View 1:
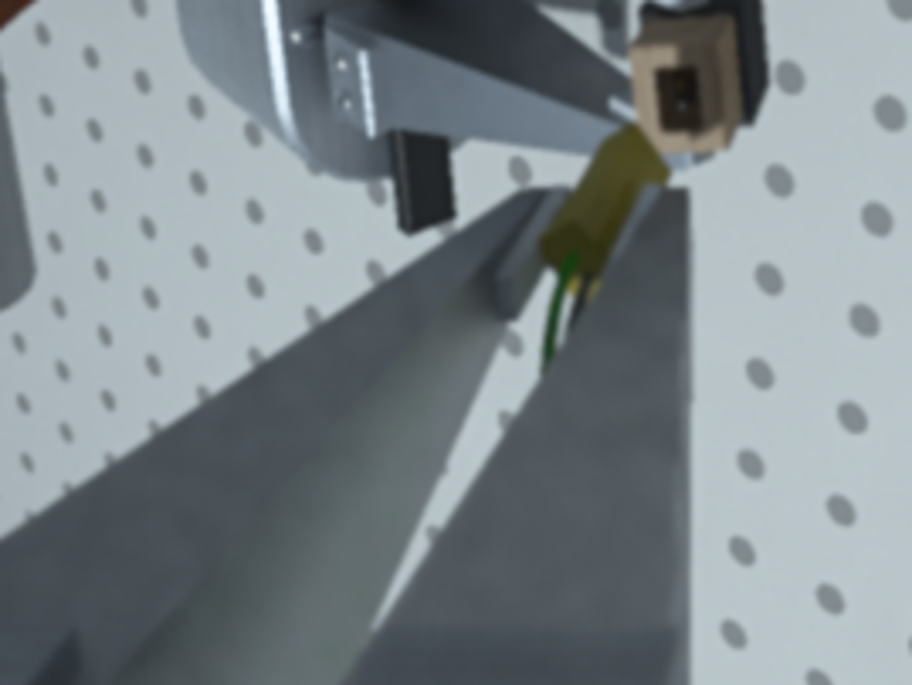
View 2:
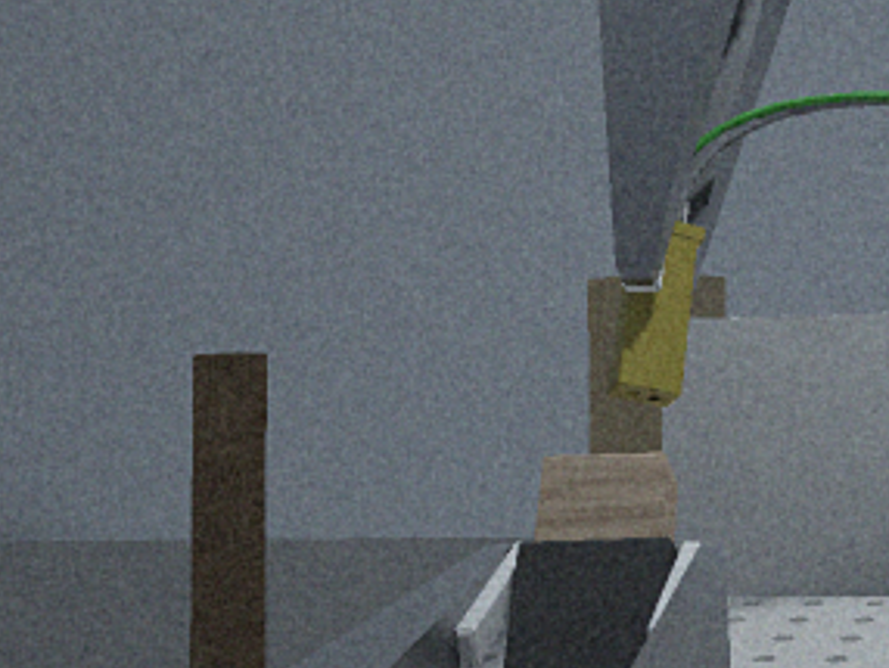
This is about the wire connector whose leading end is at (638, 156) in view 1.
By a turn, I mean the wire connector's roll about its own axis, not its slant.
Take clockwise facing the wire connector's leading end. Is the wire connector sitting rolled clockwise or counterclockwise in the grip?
Clockwise
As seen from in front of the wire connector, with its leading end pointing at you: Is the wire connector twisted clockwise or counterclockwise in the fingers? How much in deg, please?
32 degrees clockwise
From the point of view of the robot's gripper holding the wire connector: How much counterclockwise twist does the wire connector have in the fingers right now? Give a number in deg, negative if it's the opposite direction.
32
